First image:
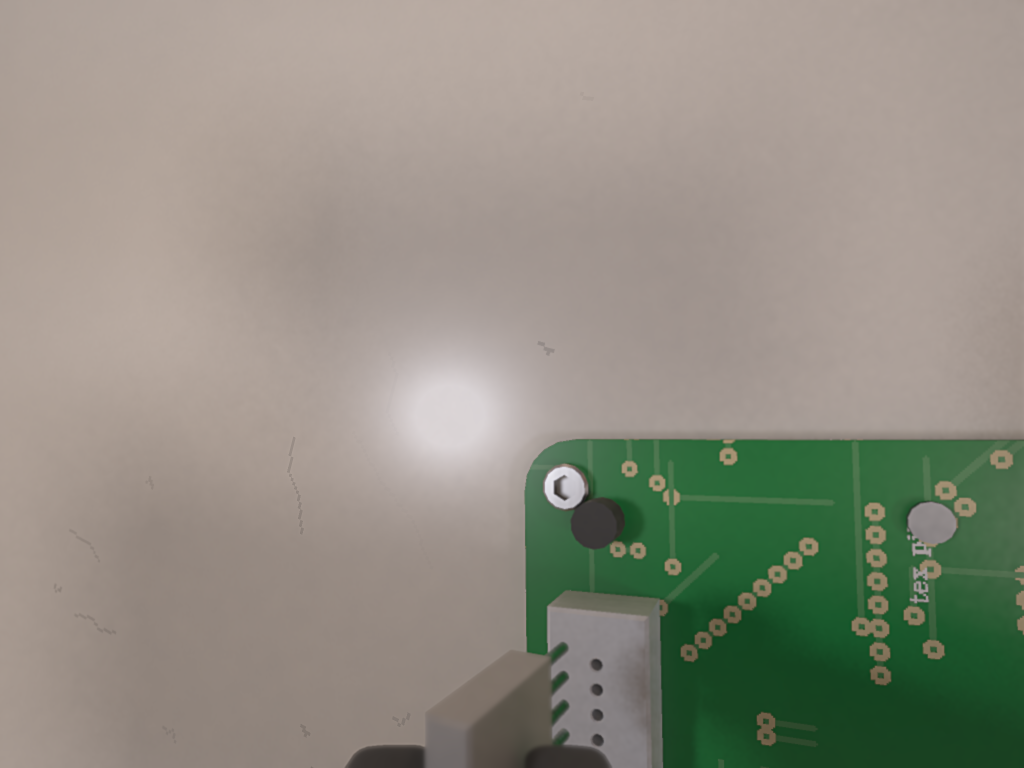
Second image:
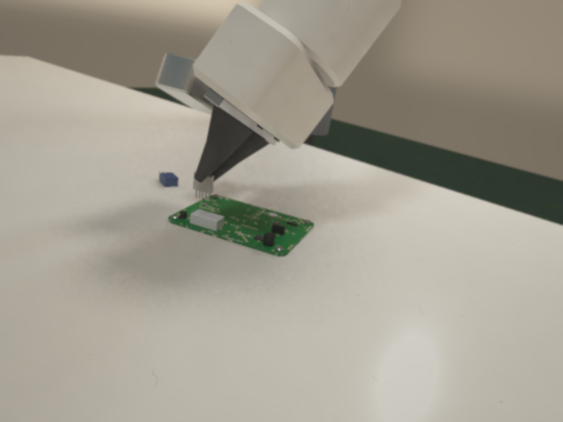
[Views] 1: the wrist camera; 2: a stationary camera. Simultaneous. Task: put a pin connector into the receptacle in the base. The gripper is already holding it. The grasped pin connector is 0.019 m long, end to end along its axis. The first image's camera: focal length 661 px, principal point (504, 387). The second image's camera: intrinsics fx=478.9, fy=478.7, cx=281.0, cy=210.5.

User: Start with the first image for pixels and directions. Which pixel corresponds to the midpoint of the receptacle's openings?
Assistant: (597, 715)
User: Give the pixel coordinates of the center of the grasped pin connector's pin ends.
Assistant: (564, 705)
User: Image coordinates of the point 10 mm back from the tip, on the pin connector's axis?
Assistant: (512, 760)
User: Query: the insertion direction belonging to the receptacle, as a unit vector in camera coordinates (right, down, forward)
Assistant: [0.37, 0.04, 0.93]
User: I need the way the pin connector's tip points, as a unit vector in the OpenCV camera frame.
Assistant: [0.47, 0.01, 0.88]
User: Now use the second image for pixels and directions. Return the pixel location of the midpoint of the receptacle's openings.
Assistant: (207, 214)
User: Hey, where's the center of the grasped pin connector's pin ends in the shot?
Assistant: (202, 199)
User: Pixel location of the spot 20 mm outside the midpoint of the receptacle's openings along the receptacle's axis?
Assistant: (210, 187)
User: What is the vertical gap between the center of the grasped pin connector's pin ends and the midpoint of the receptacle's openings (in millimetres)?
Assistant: 10.4 mm
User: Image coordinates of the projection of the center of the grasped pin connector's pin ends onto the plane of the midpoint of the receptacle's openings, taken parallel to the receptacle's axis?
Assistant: (201, 213)
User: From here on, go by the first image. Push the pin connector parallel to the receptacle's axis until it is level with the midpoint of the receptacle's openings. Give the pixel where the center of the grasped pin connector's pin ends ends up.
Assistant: (592, 664)
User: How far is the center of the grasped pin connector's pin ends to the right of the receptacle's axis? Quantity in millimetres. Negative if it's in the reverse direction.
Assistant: -0.4
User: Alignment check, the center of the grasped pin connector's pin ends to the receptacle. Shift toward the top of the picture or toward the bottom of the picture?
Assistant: Down
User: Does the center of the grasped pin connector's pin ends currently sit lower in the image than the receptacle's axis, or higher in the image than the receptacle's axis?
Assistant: Higher
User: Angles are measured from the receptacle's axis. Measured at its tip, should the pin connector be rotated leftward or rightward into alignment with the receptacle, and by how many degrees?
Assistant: Leftward, 6.1°
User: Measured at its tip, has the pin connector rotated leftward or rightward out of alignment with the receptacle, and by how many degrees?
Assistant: Rightward, 6.1°
